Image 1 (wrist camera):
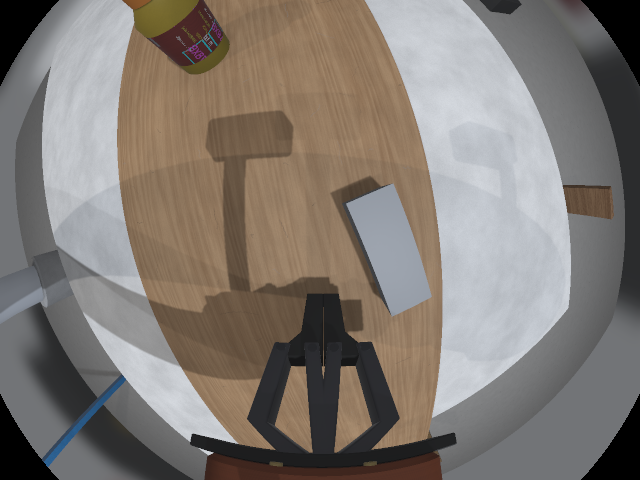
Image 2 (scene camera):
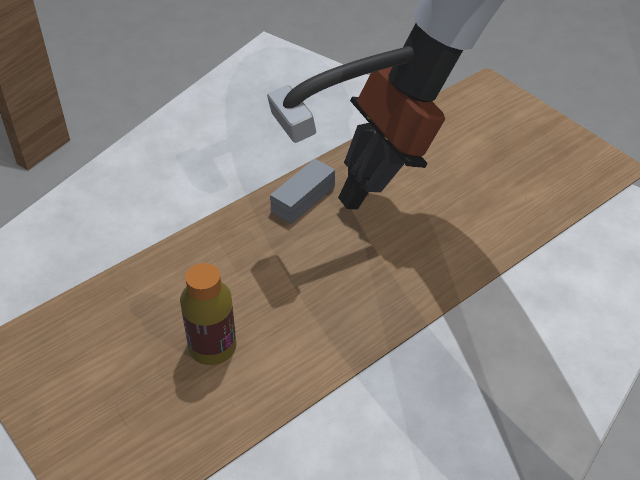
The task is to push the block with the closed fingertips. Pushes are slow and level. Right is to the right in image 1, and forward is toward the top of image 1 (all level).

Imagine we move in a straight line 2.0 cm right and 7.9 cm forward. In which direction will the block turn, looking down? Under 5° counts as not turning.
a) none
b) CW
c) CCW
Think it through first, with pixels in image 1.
The push goes from (323, 301) to (359, 166).
In image 1, it goes mostly up.
The center of mass is at (388, 250).
The push's line passes left of the center of mass.
Pushing up, left of the center of mass, turns it clockwise.
Answer: b
